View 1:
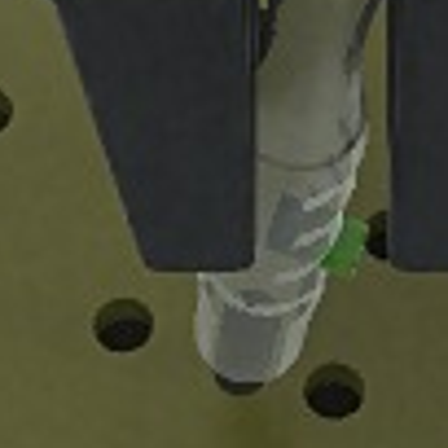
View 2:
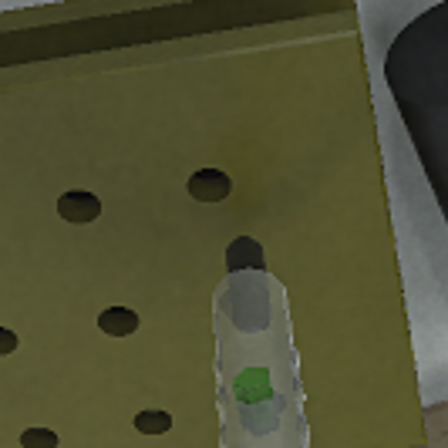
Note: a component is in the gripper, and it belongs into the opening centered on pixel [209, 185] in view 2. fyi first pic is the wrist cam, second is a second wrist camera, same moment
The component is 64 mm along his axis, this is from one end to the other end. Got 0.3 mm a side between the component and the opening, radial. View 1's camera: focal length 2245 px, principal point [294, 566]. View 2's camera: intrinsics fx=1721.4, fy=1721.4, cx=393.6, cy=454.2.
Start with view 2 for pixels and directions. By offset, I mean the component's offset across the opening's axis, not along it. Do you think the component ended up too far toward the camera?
No
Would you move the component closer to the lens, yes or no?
Yes
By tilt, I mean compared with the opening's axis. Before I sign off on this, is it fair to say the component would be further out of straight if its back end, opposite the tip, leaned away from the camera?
No
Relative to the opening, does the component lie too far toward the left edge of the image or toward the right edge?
It lies too far toward the right edge.
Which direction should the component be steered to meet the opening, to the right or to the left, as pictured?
It should be steered to the left.
